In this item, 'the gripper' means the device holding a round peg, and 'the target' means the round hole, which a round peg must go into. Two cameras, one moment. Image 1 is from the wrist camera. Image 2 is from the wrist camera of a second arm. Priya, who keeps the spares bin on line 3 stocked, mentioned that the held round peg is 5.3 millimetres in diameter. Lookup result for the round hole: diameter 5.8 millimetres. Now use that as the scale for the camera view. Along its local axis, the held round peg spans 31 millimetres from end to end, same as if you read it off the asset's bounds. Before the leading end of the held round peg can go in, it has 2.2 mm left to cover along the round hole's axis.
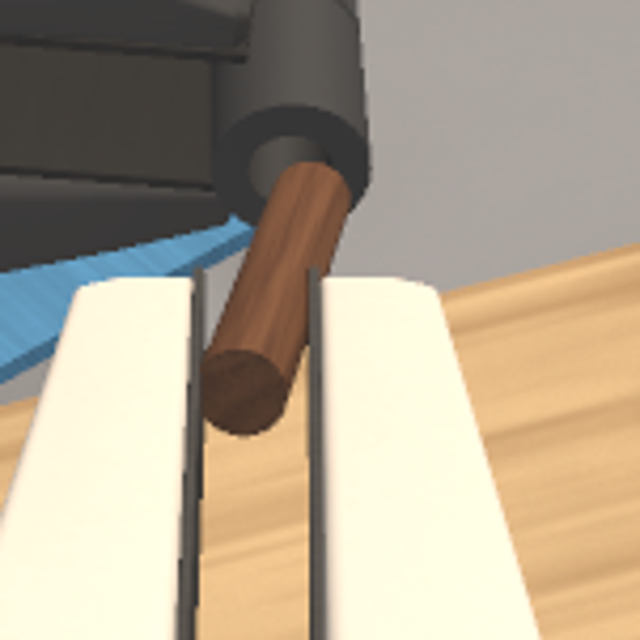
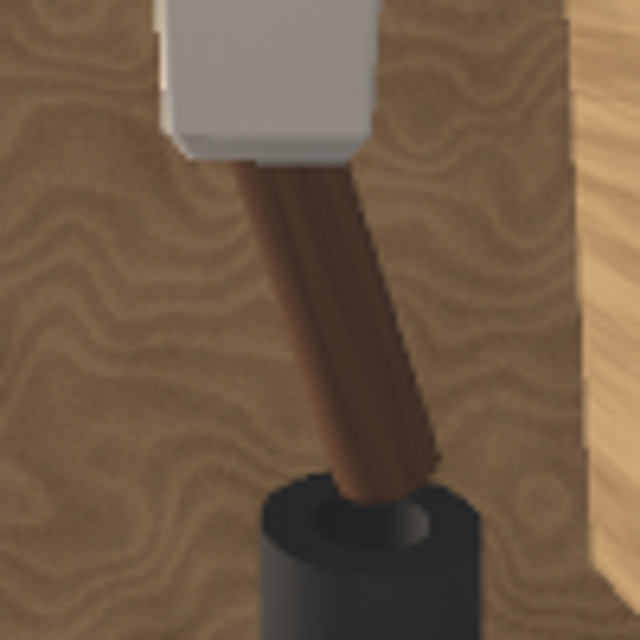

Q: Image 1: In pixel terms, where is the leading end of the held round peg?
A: (310, 199)

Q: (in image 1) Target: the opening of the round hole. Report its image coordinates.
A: (291, 170)

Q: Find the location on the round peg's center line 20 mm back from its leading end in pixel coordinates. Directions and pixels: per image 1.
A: (268, 317)

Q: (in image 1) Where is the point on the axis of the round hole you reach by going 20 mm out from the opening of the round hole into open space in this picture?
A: (299, 368)

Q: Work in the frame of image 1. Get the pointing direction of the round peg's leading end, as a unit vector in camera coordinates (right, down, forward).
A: [0.13, -0.32, 0.94]

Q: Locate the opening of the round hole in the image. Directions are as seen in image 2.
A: (370, 520)

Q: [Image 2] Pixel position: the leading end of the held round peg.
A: (387, 466)

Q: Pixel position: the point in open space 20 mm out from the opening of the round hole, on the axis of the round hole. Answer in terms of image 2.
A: (375, 119)

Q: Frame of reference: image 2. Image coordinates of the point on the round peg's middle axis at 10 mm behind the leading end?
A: (330, 291)

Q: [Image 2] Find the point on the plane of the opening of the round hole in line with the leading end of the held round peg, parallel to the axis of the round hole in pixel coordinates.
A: (386, 508)

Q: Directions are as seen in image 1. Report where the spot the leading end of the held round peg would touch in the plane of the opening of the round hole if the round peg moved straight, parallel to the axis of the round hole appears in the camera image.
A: (309, 180)

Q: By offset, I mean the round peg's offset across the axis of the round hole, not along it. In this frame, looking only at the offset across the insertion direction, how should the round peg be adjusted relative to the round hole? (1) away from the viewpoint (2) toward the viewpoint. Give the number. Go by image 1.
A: 2

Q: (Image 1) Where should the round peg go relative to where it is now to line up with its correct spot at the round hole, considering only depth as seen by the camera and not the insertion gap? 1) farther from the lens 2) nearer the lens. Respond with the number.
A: 2

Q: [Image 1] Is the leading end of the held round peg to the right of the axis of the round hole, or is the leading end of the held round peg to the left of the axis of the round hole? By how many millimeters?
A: 1.2 mm right

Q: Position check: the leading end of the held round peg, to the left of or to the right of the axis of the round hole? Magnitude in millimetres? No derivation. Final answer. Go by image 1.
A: 1.2 mm right

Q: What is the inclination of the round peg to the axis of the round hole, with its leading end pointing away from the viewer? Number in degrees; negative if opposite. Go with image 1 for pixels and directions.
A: 17

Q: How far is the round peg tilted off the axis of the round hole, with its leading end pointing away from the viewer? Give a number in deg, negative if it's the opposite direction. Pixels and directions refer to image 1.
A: 17

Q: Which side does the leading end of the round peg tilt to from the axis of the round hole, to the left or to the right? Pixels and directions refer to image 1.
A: right

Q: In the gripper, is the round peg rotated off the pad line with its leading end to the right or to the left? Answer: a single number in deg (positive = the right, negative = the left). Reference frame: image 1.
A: 8

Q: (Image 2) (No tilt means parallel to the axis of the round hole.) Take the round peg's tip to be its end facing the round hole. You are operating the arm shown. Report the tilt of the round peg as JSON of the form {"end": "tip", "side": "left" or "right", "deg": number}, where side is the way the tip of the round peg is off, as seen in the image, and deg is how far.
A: {"end": "tip", "side": "right", "deg": 16}

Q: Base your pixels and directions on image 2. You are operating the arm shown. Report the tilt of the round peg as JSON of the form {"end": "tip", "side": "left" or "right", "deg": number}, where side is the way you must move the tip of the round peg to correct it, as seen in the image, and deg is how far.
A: {"end": "tip", "side": "left", "deg": 16}
